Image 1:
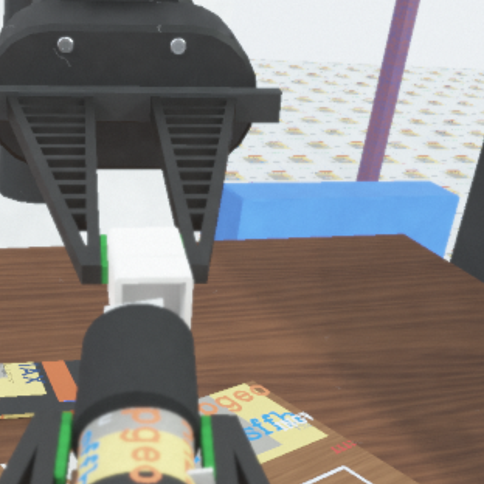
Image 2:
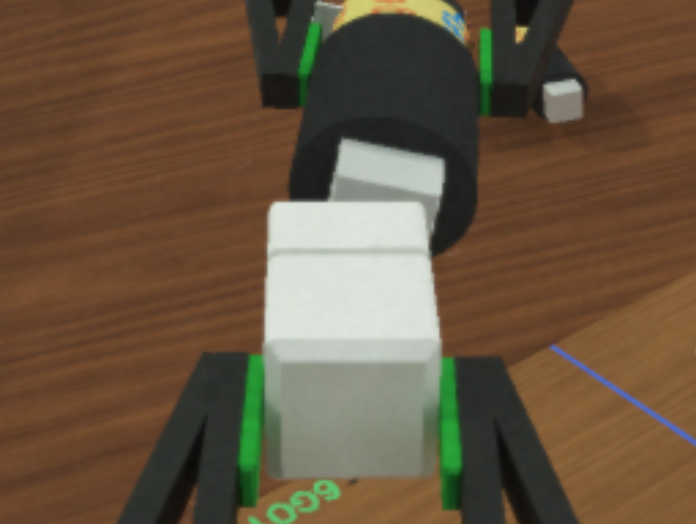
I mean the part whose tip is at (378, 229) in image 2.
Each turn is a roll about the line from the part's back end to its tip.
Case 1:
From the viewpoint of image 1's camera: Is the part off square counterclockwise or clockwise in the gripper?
Counterclockwise
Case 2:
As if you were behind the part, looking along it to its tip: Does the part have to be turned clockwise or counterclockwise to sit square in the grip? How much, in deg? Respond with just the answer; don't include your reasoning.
Clockwise, 10°
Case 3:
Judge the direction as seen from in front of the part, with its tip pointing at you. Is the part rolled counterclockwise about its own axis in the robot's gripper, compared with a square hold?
No
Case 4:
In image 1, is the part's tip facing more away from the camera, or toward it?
Away
